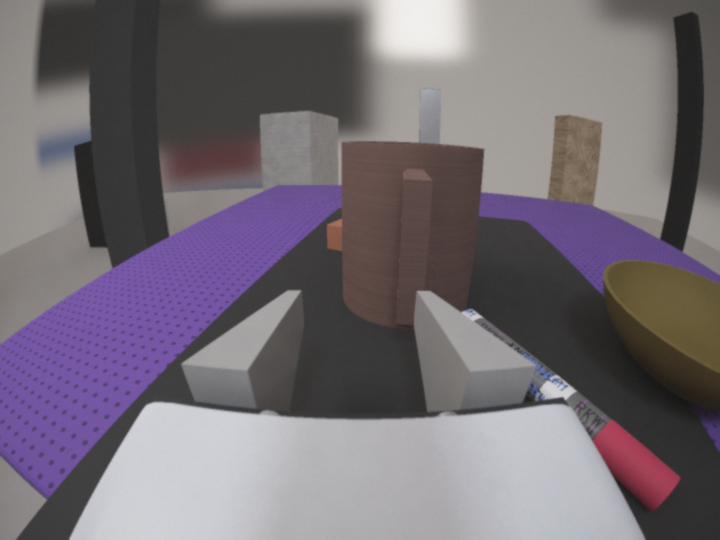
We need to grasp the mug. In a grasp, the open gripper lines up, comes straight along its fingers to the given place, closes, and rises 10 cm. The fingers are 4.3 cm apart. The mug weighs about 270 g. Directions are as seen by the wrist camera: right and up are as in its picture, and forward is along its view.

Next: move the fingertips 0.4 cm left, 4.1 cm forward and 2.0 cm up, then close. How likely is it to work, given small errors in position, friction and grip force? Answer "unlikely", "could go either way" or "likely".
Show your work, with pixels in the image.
Open fingertips: [308, 258] and [393, 259]
Their height above the table: 4.6 cm
Way in: a finger hits the mug at [405, 286].
Answer: unlikely

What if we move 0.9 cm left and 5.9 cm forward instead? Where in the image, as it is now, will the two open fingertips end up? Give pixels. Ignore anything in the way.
[305, 294] and [381, 295]

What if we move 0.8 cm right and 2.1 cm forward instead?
[327, 301] and [424, 302]
